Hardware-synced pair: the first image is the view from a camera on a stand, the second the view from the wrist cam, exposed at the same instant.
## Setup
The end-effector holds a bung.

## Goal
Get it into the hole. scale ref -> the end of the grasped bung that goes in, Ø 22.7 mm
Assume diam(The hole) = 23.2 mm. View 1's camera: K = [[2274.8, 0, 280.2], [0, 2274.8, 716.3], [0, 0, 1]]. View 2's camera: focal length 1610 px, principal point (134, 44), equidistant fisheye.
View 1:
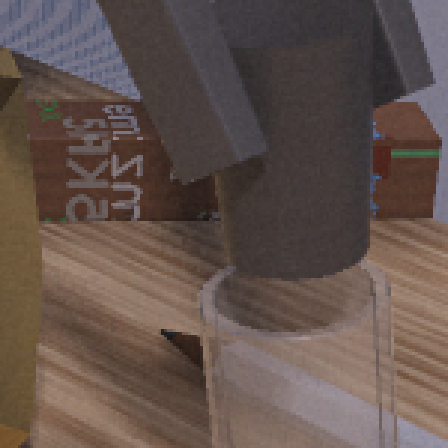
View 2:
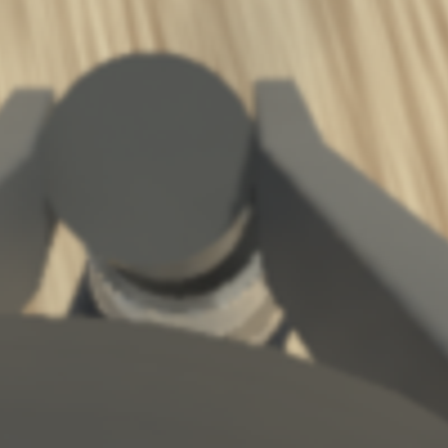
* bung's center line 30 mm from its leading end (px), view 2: (151, 162)
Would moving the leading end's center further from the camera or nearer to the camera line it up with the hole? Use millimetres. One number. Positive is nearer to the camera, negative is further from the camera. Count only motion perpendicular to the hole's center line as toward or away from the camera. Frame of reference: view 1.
0.5
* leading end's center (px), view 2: (169, 203)
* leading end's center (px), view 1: (298, 248)
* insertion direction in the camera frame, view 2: [0.07, 0.27, 0.96]
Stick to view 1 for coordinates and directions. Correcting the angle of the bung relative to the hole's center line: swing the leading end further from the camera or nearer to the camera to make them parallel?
further
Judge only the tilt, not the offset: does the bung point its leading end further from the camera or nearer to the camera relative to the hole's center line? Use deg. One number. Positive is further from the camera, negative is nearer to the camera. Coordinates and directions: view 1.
-2
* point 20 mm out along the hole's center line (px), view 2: (174, 185)
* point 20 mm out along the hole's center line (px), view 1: (283, 160)
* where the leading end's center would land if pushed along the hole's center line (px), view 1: (302, 289)
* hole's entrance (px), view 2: (180, 213)
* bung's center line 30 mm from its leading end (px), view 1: (284, 39)
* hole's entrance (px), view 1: (294, 291)
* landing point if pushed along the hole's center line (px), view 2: (171, 211)
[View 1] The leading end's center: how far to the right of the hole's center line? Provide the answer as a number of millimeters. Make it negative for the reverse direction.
1.2
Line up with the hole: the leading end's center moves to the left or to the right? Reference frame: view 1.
left
